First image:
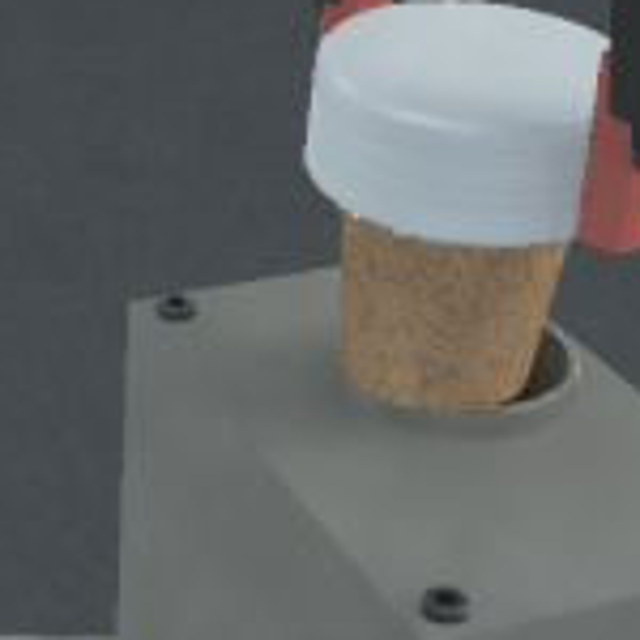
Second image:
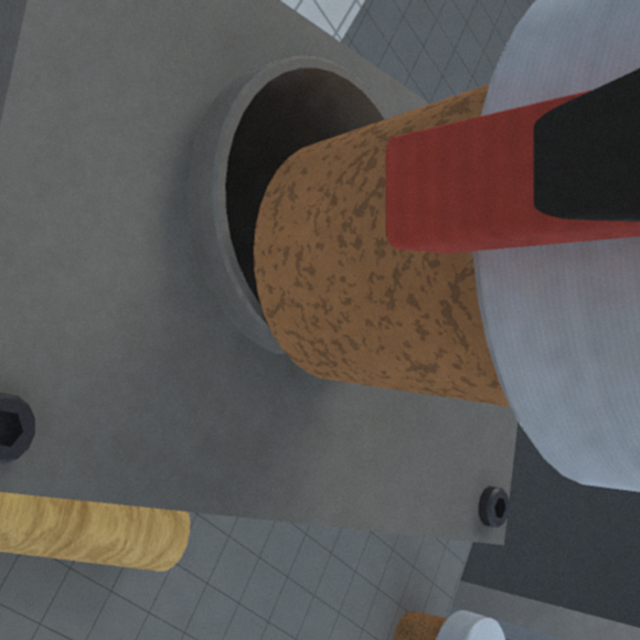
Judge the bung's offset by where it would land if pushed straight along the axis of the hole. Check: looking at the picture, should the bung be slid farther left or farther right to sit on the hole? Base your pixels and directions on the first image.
Farther right
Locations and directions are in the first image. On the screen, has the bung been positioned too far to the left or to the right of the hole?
It has been positioned too far to the left.
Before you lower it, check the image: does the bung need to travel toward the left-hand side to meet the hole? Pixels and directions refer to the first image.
No
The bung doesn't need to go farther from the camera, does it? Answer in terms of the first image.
Yes, it does.
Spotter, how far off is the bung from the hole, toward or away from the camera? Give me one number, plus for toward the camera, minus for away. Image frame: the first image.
+5.0 mm
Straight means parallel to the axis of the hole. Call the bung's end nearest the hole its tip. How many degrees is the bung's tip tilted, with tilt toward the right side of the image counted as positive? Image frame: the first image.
-2°
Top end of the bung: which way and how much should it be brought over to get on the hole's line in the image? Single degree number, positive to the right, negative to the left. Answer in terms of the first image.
-2°
